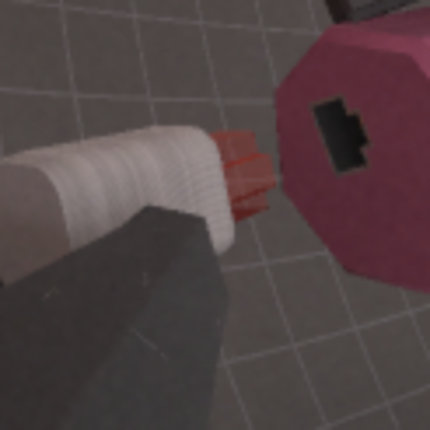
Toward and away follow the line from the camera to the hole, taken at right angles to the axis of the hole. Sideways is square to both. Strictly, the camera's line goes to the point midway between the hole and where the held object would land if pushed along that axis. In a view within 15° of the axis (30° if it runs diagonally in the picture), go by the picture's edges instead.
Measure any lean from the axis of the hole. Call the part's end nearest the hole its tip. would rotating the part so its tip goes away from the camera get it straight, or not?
no
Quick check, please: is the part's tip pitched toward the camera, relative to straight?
No
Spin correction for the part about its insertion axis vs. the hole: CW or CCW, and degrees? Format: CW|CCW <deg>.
CCW 13
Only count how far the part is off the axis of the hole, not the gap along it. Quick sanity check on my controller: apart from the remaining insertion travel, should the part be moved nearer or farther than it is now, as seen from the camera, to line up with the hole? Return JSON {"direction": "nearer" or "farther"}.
{"direction": "farther"}
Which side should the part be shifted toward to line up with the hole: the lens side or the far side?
the far side
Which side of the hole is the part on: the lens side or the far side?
the lens side
